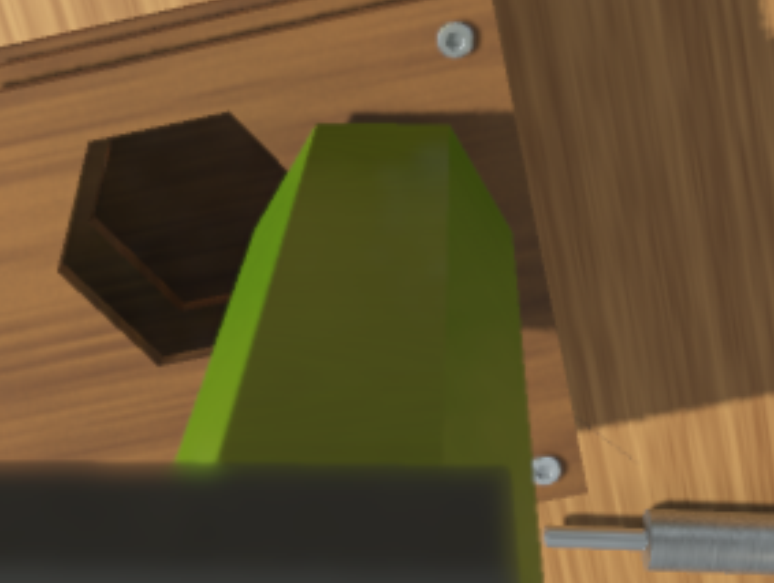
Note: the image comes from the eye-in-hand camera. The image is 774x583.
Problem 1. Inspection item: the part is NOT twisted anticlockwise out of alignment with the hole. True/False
True

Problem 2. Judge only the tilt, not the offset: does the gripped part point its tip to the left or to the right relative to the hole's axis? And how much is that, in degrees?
right, 1 degree

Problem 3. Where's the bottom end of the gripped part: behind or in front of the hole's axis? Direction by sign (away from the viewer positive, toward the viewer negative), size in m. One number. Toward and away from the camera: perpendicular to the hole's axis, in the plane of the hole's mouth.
-0.0099

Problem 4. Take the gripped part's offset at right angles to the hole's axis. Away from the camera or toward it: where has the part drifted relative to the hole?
Toward it

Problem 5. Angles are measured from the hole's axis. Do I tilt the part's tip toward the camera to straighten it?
No.

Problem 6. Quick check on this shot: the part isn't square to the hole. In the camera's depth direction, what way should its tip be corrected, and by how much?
Away from the camera, 3°

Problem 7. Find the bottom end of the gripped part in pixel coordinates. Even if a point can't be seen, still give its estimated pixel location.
(384, 227)

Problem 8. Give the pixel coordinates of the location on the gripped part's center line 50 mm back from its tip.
(360, 413)

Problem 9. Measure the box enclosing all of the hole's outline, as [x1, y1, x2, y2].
[60, 114, 326, 363]

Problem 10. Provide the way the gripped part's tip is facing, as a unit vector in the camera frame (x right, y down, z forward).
[0.02, -0.42, 0.91]

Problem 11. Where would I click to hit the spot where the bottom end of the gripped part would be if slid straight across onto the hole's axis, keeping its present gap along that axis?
(189, 251)

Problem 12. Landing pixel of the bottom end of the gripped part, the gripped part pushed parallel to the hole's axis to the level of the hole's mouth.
(384, 220)

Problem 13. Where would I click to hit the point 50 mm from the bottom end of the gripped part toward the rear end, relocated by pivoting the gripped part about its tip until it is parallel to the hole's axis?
(373, 392)
